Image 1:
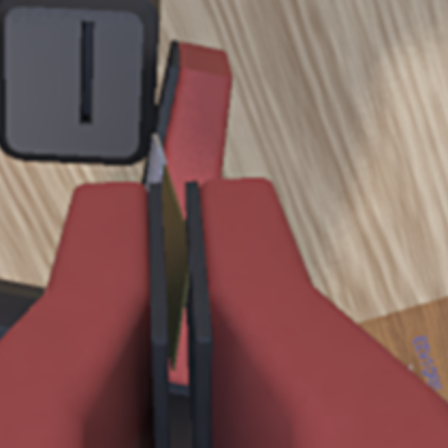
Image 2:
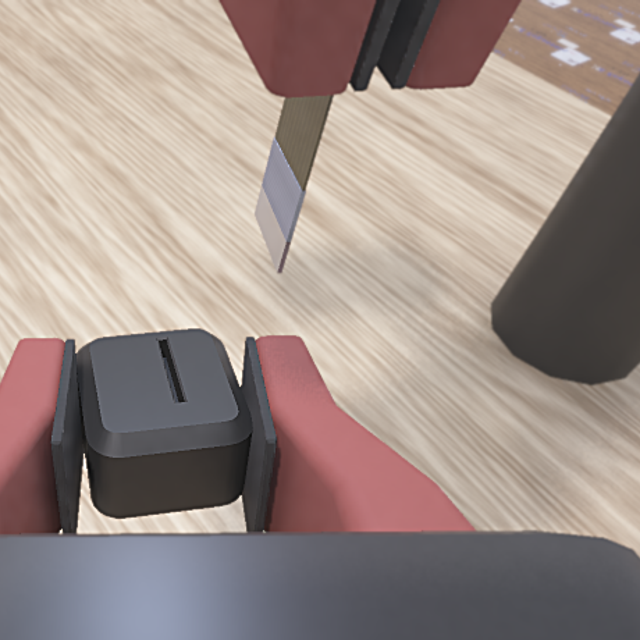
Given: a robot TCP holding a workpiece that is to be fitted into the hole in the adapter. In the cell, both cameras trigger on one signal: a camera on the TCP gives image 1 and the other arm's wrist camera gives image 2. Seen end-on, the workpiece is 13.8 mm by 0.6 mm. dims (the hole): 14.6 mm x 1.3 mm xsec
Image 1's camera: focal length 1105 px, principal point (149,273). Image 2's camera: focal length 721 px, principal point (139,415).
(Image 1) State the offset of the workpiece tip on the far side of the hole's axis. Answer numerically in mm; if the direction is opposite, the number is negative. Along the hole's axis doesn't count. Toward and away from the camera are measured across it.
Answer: 6
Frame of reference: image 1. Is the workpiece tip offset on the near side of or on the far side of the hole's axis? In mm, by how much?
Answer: Far side, 6 mm
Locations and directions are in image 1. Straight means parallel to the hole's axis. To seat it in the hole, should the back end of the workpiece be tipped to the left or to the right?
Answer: left
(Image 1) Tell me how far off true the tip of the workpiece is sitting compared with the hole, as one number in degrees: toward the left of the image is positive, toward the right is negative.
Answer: 7°
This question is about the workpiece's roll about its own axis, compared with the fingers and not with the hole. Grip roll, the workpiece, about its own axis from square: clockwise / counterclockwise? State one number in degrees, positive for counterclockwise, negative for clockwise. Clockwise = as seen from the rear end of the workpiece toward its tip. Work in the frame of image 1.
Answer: -9
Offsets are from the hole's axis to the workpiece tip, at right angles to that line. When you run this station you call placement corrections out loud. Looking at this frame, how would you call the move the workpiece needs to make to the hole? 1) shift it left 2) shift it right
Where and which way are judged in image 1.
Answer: 1
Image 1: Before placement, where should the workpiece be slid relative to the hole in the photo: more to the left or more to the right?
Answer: It should be slid more to the left.
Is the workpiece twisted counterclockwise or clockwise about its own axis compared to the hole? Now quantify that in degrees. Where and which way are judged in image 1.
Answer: Clockwise, 5 degrees
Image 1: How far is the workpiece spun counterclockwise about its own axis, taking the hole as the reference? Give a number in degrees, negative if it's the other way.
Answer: -5
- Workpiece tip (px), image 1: (148,187)
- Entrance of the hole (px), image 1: (86,74)
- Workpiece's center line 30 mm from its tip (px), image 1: (178,295)
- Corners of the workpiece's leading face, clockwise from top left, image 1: (153,134), (157,135), (143,237), (139,236)
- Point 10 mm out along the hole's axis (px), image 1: (81,94)
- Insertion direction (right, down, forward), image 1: [0.02, -0.44, 0.90]
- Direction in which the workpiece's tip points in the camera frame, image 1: [-0.10, -0.44, 0.89]
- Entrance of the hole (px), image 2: (170,368)
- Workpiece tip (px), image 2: (267,242)
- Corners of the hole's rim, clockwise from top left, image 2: (158,338), (166,337), (185,400), (175,401)
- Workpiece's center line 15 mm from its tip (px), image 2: (301,117)
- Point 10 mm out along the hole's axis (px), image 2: (173,314)
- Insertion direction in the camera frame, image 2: [0.00, 0.72, 0.70]
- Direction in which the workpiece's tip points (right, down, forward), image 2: [-0.12, 0.72, 0.68]
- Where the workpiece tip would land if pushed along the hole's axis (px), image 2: (246,393)
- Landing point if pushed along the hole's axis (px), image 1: (152,125)
